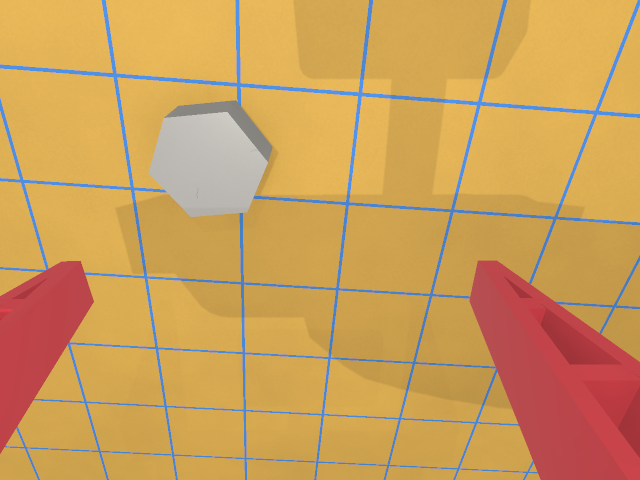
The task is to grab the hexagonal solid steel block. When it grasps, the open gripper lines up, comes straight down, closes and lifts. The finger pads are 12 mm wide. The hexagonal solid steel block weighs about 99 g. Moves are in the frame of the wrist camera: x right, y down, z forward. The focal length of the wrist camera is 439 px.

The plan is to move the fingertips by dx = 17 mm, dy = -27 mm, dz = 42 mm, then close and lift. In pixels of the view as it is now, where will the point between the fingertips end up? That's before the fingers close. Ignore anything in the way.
(343, 188)

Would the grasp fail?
Yes.

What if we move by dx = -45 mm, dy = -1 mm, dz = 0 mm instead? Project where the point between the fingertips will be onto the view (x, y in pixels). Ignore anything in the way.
(88, 279)

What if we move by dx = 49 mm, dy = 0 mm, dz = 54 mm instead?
(430, 267)
